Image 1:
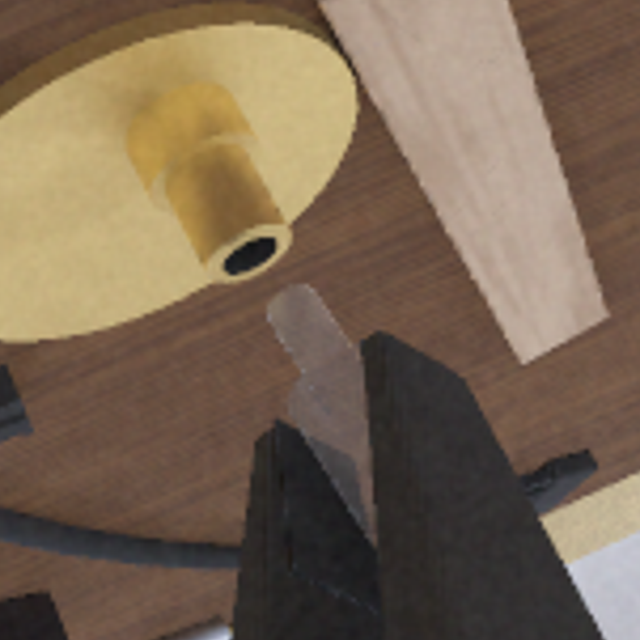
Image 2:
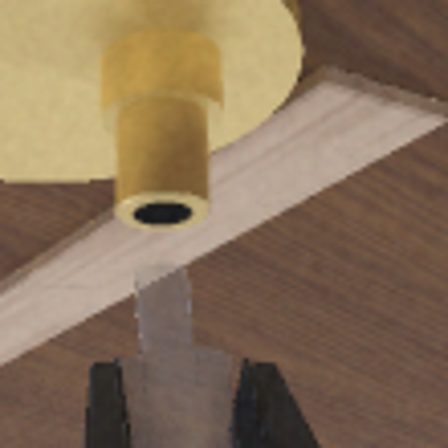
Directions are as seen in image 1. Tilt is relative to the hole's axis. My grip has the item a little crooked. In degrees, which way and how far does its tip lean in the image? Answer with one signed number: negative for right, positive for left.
4°
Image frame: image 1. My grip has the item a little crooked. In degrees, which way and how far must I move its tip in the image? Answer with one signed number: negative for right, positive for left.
-4°
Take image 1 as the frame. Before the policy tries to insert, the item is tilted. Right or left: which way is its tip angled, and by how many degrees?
Left, 4 degrees
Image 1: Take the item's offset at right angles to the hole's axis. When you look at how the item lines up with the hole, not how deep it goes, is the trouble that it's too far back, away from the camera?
Yes
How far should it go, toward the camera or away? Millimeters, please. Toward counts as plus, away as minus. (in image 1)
+2.5 mm
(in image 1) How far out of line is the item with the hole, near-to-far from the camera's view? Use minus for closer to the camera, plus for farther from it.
+2.5 mm
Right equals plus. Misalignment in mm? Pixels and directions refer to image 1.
1.5 mm
